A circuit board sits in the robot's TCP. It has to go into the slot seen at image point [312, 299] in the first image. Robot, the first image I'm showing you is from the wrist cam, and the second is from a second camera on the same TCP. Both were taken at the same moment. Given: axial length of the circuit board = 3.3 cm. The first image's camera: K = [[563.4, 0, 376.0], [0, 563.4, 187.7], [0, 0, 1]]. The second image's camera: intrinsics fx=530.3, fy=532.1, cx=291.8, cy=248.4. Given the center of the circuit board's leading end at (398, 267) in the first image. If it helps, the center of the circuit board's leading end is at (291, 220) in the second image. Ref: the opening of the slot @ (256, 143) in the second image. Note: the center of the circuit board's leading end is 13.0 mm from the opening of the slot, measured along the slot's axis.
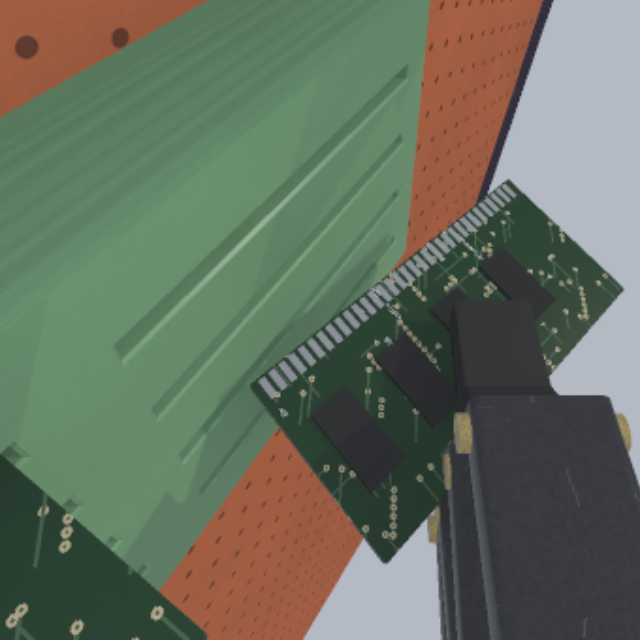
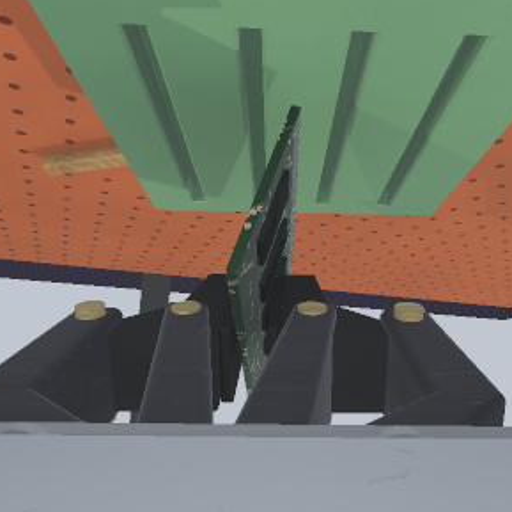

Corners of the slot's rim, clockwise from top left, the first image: (400, 186), (399, 196), (184, 462), (180, 454)
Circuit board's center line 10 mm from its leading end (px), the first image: (434, 306)
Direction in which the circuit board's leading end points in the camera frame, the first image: [-0.66, -0.69, 0.28]
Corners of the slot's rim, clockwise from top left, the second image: (237, 30), (261, 30), (266, 204), (254, 203)
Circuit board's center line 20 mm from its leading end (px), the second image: (264, 300)
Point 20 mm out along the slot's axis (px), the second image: (253, 236)
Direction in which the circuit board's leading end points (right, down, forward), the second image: [0.28, -0.82, 0.50]
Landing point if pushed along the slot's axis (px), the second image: (292, 166)
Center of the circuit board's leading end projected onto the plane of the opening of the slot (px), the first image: (341, 238)
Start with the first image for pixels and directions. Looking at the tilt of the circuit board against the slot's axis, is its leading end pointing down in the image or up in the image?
Up
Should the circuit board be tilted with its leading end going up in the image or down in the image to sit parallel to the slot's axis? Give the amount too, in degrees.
20 degrees down
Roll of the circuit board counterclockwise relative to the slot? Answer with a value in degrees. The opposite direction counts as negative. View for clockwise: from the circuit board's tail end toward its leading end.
3
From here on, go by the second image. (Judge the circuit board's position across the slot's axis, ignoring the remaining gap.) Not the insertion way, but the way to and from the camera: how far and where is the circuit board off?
10.4 mm too far from the camera
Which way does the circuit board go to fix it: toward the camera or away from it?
Toward the camera, 10.4 mm.
